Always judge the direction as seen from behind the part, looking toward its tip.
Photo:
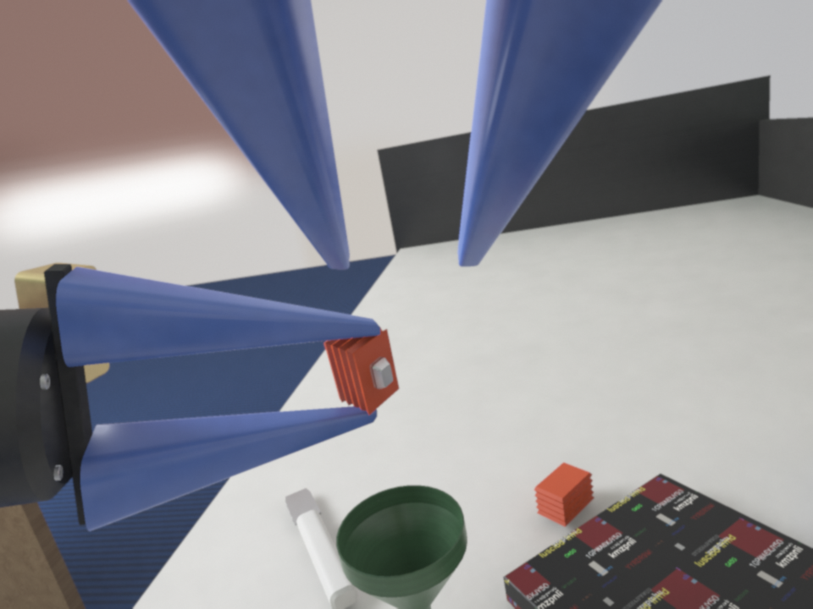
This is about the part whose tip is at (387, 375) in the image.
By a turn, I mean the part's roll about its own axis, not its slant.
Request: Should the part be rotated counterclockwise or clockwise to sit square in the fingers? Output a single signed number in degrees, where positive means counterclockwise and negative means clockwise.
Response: 18
